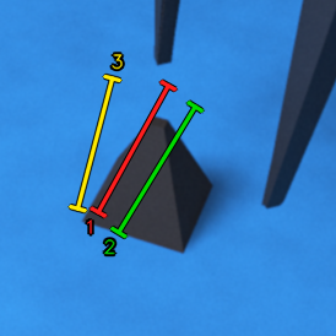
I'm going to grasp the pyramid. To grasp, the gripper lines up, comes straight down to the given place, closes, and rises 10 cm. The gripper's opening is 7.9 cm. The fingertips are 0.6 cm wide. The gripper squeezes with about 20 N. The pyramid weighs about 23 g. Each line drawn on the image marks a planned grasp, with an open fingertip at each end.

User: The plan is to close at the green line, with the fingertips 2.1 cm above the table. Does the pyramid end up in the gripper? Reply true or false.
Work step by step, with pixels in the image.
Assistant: Open fingertips: (118, 232) and (195, 106)
Way in: clear.
The fingers overlap it by 2.0 cm from their tips.
Width at the pads: 2.1 cm
Once gripped, the pads press on it about 25° from head-on.
Weight: about 23 g
Center of mass: (151, 181), 0.3 cm horizontally from the middle of where it's gripped
The pads can hold that.
Answer: true
